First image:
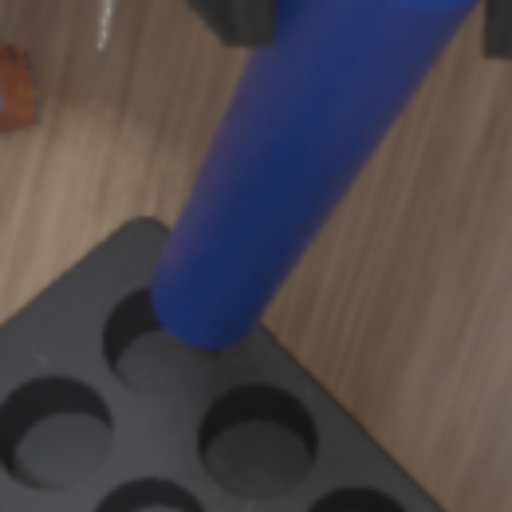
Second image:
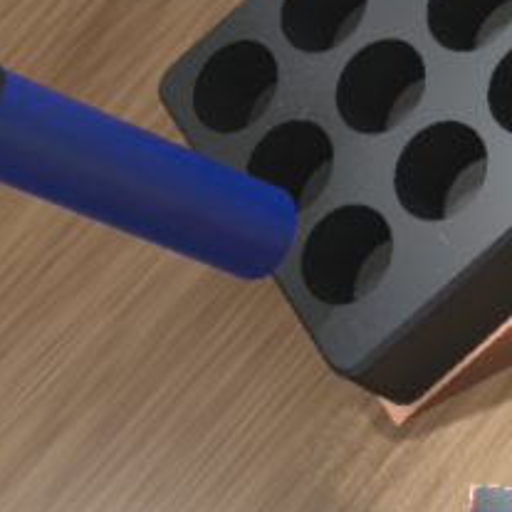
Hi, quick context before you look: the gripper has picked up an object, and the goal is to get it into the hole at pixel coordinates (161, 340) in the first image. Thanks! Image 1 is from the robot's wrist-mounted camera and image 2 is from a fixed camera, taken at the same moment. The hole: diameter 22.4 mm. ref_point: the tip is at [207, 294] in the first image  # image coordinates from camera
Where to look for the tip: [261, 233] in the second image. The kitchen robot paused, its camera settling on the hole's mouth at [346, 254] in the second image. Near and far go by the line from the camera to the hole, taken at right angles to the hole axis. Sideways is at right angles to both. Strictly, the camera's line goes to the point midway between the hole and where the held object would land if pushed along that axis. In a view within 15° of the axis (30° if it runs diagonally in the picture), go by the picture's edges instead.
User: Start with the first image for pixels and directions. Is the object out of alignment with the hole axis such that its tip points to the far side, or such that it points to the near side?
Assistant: far side
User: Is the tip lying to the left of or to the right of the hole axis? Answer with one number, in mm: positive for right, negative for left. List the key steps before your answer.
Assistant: Tip at [207, 294], hole at [161, 340]
Gap along the axis ≈ 18.8 mm
Pushed straight in, it lands at [210, 333]
Its miss has a component of 49.9 px right
Scale that way ≈ 5.34 px/mm
Offset = 49.9 / 5.34 = 9.3 mm
Answer: 9.3
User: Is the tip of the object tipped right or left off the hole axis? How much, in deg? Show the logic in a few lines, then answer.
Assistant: Tip at [207, 294]
50 mm back along its center line: [282, 160]
If it were straight, that would be at [195, 153]
The difference has a component of 85.3 px right
At about 7.2 px/mm, that's 85.3 / 7.2 = 11.8 mm
Its rear end leans asin(11.8 / 50) = 14° that way, so its tip points left
Answer: left, 14°
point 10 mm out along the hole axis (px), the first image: [157, 320]
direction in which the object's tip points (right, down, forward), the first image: [-0.26, 0.22, 0.94]
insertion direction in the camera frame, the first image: [-0.02, 0.23, 0.97]
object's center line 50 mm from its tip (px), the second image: [76, 156]
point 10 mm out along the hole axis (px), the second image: [322, 239]
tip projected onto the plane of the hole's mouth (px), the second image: [308, 260]
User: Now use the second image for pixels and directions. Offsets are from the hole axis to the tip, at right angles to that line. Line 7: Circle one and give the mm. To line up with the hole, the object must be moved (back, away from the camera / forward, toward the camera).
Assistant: Forward, toward the camera, 7.7 mm
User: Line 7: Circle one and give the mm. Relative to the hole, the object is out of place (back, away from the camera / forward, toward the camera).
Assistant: Back, away from the camera, 7.7 mm
